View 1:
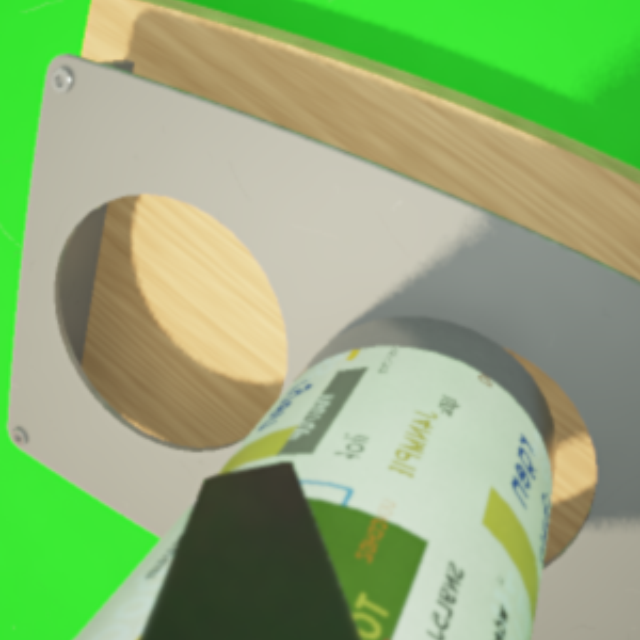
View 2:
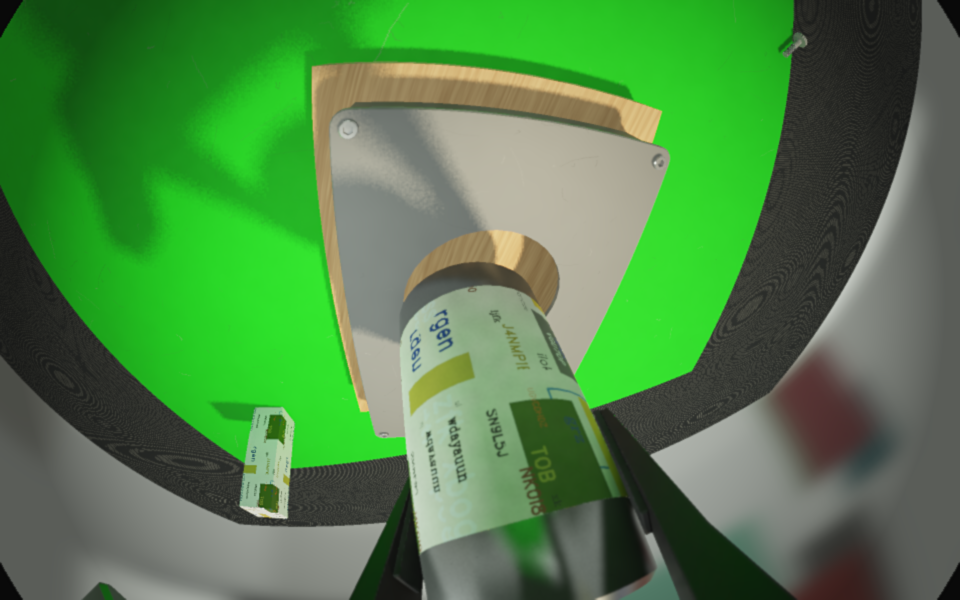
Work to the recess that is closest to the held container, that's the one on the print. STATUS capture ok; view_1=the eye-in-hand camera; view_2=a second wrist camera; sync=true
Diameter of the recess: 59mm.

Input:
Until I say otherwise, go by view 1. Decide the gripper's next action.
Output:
Swing the held container's rear end 2° to the left, pivoting on its leading end. Shift the held container 0.70 cm to the right and 0.58 cm away from the viewer. Then push it straight in.
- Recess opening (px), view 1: x=444, y=474
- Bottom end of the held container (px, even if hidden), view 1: x=421, y=439
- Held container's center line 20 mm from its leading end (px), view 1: x=394, y=500
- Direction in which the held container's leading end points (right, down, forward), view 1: [0.43, -0.37, 0.82]
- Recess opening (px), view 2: x=484, y=300
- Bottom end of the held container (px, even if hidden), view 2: x=468, y=316
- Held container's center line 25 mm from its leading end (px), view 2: x=481, y=368
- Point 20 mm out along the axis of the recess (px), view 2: x=496, y=340
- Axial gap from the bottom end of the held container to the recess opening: 0.11 cm
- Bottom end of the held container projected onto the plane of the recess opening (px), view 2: x=467, y=314
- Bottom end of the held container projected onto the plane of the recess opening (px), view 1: x=422, y=437
